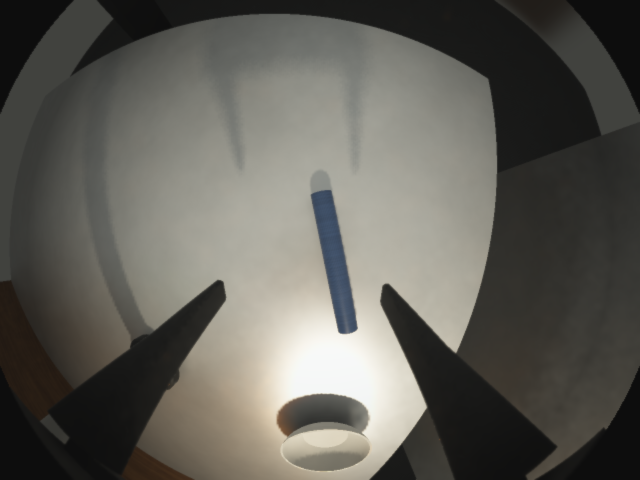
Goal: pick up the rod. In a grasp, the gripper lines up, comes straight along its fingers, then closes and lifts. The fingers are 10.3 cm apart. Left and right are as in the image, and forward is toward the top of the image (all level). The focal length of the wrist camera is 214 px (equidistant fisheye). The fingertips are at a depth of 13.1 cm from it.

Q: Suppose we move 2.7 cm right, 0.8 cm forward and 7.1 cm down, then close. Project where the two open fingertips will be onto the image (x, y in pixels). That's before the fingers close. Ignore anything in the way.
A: (281, 266) and (386, 267)

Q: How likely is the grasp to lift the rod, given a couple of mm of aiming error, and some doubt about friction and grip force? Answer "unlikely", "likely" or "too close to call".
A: too close to call

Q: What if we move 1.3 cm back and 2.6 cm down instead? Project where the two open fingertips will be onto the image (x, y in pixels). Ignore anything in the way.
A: (239, 298) and (370, 302)

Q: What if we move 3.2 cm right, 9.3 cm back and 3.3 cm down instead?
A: (284, 378) and (395, 375)

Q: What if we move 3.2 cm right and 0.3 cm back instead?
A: (270, 296) and (423, 294)

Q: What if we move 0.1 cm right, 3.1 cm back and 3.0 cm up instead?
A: (212, 352) and (394, 358)

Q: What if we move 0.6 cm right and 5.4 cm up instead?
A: (189, 317) and (429, 322)

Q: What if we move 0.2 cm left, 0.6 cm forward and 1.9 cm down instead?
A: (232, 276) and (371, 280)
